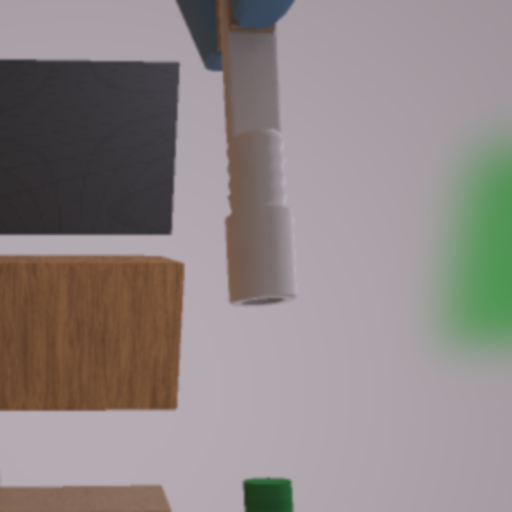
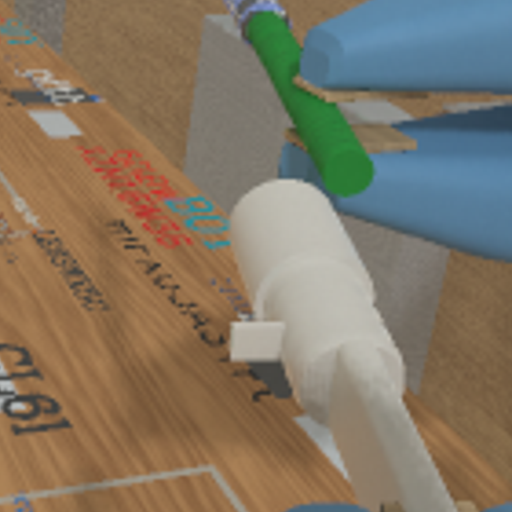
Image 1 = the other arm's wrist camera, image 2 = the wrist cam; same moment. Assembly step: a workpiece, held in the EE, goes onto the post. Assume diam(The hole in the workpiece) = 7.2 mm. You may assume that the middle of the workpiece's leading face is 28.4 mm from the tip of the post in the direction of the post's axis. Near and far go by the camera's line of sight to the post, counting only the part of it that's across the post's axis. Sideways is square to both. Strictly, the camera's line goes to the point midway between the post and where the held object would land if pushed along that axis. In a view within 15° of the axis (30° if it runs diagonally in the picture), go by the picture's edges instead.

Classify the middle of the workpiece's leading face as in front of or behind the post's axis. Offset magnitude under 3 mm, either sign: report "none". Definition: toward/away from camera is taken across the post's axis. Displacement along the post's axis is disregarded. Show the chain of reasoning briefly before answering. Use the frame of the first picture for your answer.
The first picture: leading end at (262, 301), post at (266, 480)
The second picture: leading end at (280, 225), post at (348, 173)
Let g be the gap along the axis, d the offset away from the first picture's camera, and s the offset to the right in the first picture
s ≈ 0.9 mm
In the first picture it looks 30.6 mm out along the axis: 0.99 g + 0.14 d = 30.6
In the second picture it looks 1.5 mm out along the axis: 0.5 g - 0.72 d - 0.48 s = 1.5
Solving: g = 28.5 mm, d = 17.1 mm
=> behind
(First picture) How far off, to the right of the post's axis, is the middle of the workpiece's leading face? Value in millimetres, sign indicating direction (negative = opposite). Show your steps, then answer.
Leading end at (262, 301), post at (266, 480)
Gap along the axis ≈ 28.4 mm
Pushed straight on, it lands at (272, 466)
Its miss has a component of 6.1 px to the right
Scale that way ≈ 6.67 px/mm
Offset = 6.1 / 6.67 = 0.9 mm
=> 0.9
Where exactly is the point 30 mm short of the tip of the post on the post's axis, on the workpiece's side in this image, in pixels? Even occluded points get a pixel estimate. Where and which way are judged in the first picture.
(254, 273)
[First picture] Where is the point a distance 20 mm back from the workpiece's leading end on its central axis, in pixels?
(256, 186)
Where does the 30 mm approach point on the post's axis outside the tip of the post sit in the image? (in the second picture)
(419, 298)
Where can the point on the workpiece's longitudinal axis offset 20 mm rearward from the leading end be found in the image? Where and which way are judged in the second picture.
(328, 333)
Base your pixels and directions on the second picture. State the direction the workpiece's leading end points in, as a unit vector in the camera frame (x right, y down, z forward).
[-0.03, -0.39, 0.92]
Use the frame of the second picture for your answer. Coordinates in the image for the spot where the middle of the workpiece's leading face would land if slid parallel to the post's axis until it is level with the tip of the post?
(235, 117)
